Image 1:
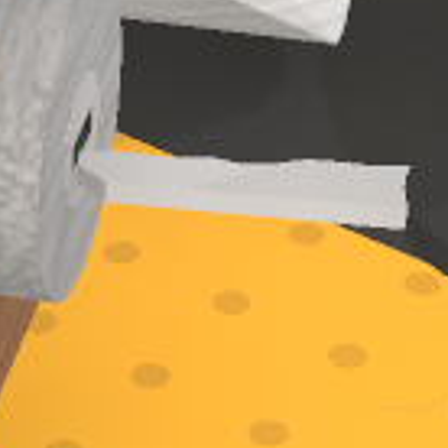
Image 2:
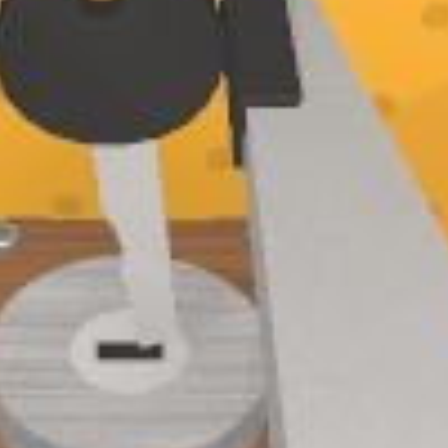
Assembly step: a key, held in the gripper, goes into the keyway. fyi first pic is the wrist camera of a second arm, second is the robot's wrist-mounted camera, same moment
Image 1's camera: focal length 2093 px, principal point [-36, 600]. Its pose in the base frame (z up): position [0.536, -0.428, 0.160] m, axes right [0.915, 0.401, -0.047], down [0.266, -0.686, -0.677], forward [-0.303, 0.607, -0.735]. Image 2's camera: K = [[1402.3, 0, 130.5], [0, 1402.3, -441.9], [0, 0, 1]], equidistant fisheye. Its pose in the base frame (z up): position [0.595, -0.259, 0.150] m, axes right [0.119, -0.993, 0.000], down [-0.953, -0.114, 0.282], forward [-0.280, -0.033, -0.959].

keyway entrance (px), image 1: [81, 139]
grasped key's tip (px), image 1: [78, 167]
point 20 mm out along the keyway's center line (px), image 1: [291, 168]
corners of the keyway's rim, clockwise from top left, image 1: [91, 105], [91, 130], [72, 174], [71, 149]
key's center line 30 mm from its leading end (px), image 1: [400, 196]
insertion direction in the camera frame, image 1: [-0.96, -0.18, 0.23]
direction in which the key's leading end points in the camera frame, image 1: [-0.98, -0.12, 0.16]
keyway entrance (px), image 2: [129, 351]
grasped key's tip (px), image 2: [148, 338]
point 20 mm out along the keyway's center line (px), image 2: [129, 224]
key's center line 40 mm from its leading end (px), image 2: [110, 56]
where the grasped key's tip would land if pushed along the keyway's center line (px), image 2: [148, 340]
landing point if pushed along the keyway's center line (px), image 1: [76, 167]

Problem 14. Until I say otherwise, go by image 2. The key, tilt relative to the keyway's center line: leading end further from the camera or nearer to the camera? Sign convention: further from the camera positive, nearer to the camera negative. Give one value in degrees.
-1

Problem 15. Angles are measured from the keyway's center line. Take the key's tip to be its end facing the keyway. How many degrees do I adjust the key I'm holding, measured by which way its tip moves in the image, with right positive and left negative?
-6°

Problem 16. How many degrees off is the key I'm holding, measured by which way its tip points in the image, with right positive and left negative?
6°

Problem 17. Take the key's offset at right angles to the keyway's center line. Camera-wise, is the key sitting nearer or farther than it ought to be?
farther

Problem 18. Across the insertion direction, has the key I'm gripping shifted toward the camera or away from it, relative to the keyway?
It has shifted away from the camera.
